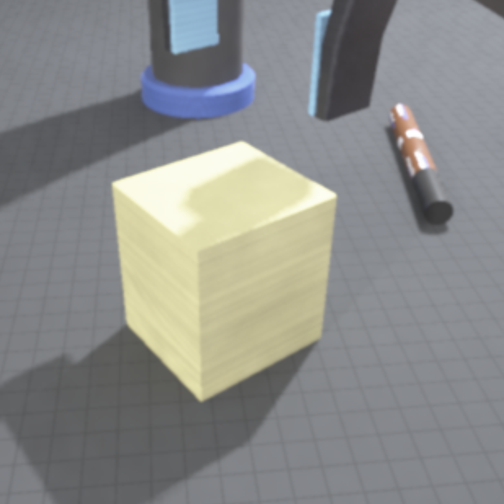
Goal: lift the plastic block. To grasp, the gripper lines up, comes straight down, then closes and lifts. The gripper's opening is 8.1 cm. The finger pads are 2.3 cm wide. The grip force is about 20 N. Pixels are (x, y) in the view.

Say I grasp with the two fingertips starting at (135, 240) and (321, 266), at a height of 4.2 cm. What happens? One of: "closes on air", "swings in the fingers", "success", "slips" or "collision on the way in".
collision on the way in
